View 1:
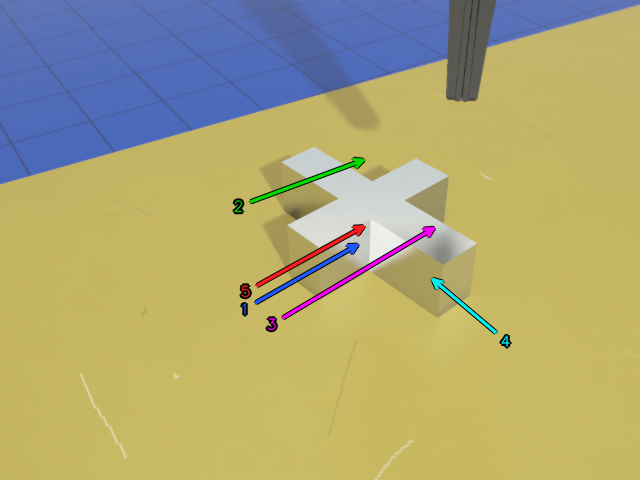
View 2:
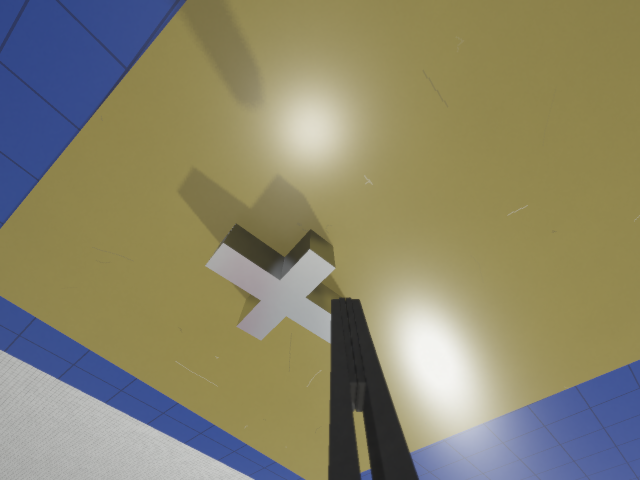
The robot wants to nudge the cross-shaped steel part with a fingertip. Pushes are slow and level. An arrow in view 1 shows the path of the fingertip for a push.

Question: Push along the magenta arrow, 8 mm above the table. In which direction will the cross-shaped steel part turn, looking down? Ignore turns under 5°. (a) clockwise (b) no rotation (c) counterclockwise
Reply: c
